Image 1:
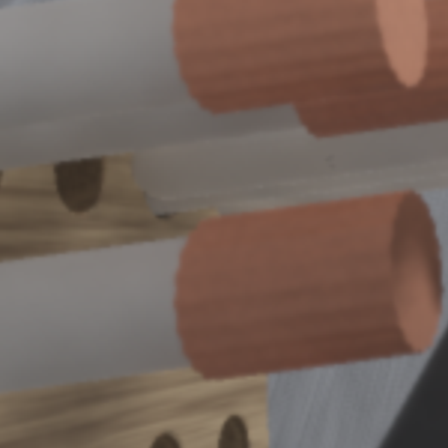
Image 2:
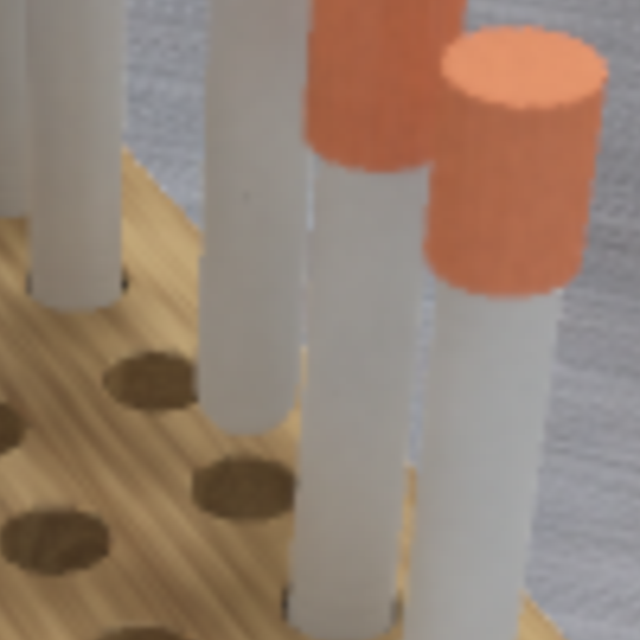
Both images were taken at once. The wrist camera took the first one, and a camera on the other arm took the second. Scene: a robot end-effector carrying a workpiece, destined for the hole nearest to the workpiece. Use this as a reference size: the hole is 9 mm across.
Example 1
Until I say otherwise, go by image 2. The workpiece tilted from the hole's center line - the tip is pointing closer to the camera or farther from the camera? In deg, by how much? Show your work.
Tip at (245, 427)
30 mm back along its center line: (262, 77)
If it were straight, that would be at (261, 76)
The difference has a component of 0.7 px closer to the camera
At about 6.84 px/mm, that's 0.7 / 6.84 = 0.1 mm
Its back end leans asin(0.1 / 30) = 0° that way
Answer: 0°
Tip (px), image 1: (136, 166)
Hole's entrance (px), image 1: (81, 171)
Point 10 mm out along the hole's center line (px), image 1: (172, 158)
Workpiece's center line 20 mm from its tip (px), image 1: (318, 141)
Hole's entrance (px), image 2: (244, 486)
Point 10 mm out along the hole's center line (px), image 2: (249, 380)
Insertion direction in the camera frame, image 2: [0.00, 0.71, 0.70]
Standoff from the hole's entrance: 5.9 mm
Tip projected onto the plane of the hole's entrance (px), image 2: (242, 488)
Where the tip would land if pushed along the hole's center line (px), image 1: (82, 174)

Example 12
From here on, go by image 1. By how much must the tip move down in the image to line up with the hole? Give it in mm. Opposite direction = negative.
-0.4
